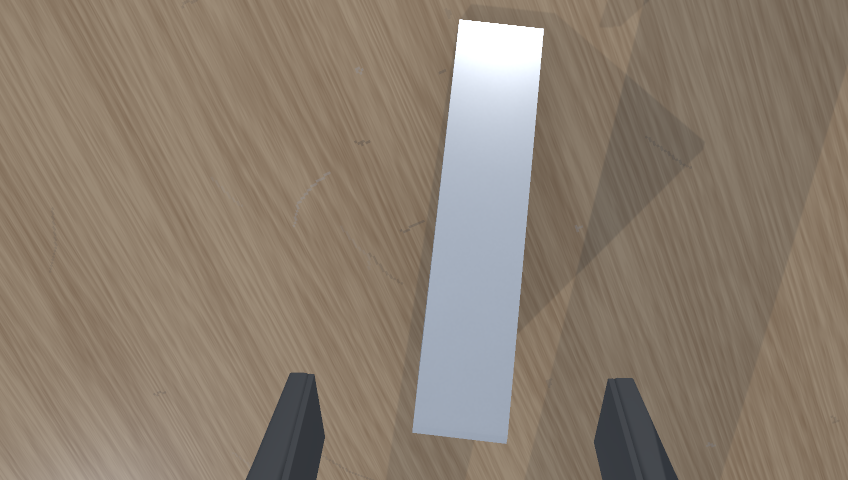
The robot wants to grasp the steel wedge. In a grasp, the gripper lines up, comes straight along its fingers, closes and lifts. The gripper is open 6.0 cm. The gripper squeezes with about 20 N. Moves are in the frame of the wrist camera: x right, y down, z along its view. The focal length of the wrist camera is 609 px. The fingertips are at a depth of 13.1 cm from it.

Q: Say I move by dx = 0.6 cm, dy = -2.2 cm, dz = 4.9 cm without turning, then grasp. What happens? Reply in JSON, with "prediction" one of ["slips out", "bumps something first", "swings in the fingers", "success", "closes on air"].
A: {"prediction": "success"}
